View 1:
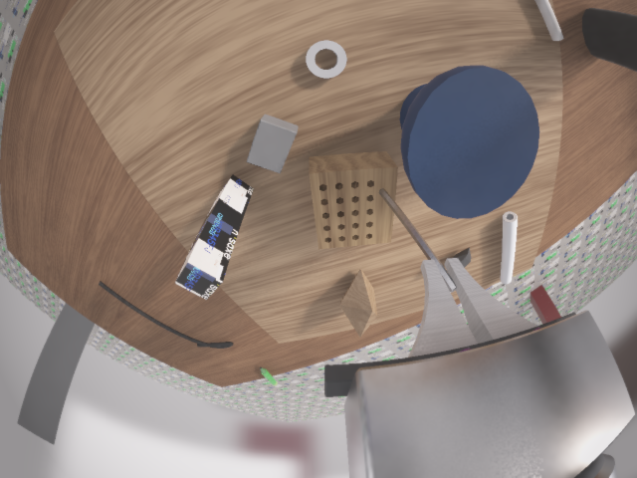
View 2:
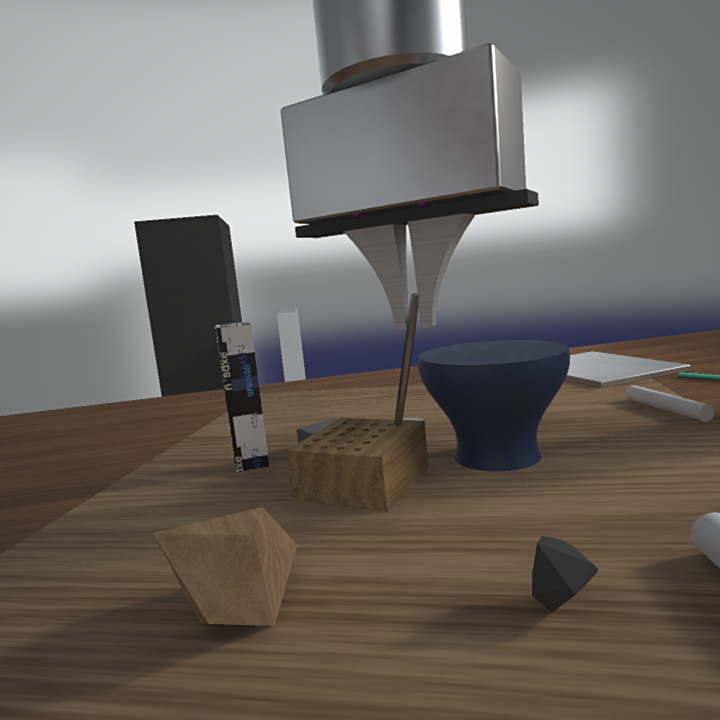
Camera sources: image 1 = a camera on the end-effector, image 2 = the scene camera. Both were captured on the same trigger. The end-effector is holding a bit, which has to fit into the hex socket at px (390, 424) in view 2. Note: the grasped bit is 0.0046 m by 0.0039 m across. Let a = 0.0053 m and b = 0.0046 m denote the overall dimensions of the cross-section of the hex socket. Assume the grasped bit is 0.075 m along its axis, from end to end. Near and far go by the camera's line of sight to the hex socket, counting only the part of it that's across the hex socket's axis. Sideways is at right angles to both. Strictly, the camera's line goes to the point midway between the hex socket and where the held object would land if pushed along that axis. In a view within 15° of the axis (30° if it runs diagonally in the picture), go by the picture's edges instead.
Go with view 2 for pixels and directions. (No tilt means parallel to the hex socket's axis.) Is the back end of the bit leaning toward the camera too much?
Yes

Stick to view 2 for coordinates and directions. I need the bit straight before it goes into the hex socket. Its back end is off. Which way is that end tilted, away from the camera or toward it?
Toward the camera.

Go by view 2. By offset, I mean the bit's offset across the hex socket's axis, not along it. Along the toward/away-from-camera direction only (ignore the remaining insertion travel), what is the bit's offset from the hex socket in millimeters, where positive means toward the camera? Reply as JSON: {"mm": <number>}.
{"mm": 6.8}

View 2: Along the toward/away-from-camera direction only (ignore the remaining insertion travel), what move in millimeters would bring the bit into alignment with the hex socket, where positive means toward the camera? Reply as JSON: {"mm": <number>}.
{"mm": -6.8}

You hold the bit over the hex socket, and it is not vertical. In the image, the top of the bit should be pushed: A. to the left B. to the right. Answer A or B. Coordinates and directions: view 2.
A

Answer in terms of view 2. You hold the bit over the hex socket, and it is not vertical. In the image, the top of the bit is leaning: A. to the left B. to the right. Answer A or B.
B

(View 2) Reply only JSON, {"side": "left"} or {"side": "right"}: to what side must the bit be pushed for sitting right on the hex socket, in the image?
{"side": "left"}

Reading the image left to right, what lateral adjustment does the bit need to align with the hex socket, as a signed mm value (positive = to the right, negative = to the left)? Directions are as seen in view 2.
-4.2 mm

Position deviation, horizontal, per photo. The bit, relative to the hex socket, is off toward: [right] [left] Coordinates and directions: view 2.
Right
